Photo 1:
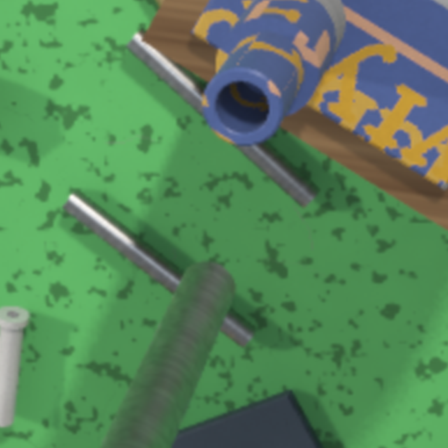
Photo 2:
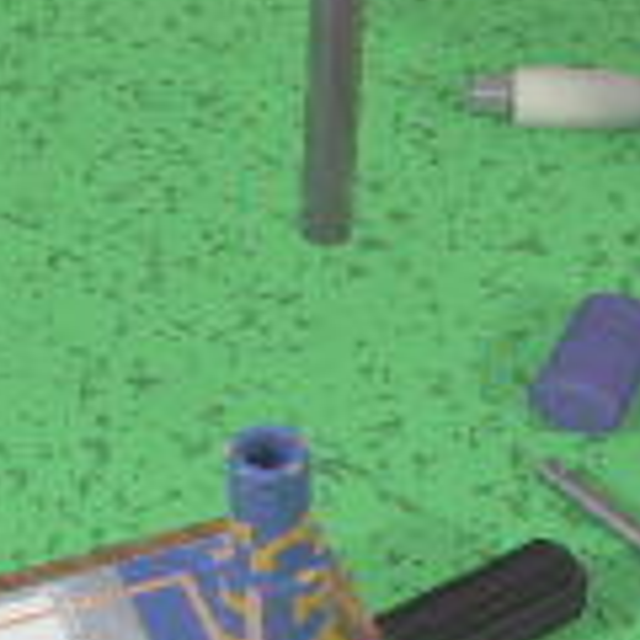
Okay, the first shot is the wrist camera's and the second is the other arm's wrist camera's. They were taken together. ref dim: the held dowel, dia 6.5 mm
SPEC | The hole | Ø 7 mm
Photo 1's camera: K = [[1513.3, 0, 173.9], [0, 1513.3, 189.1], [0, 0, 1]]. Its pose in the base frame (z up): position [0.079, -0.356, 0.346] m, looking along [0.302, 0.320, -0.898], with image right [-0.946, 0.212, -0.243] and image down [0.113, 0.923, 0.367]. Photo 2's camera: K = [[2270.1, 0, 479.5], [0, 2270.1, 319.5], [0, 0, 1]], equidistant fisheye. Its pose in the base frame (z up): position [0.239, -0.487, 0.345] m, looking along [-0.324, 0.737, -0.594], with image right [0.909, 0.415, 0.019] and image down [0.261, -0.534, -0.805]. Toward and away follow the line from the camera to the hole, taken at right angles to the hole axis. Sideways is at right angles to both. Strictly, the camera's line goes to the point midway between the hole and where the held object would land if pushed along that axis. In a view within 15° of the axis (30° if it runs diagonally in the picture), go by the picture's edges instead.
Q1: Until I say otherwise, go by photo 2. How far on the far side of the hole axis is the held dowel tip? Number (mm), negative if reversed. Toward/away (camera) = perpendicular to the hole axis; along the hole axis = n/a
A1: 11
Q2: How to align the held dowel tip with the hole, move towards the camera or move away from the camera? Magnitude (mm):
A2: Towards, 11 mm
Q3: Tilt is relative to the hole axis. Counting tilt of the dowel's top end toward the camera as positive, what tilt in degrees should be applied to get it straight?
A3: 4°
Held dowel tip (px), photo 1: [208, 285]
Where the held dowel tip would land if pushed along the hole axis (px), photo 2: [330, 391]
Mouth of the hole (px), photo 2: [267, 448]
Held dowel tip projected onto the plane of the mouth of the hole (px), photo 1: [250, 206]
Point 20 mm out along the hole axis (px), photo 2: [261, 318]
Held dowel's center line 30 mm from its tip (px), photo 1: [141, 435]
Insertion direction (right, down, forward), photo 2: [-0.02, 0.80, 0.59]
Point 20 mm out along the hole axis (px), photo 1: [207, 162]
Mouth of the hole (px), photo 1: [241, 108]
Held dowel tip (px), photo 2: [326, 233]
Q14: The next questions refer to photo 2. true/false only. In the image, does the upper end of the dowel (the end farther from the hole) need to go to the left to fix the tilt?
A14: true
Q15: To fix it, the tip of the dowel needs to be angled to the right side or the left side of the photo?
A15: It needs to be angled to the right side.
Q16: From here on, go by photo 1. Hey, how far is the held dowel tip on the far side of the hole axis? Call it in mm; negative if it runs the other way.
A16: 12
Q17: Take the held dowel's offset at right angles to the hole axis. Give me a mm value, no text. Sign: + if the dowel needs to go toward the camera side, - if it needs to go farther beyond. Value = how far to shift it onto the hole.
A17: 12
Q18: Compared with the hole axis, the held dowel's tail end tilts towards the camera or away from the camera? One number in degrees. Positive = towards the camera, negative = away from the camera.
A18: -5
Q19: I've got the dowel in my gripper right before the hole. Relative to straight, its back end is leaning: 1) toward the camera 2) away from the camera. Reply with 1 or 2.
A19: 2
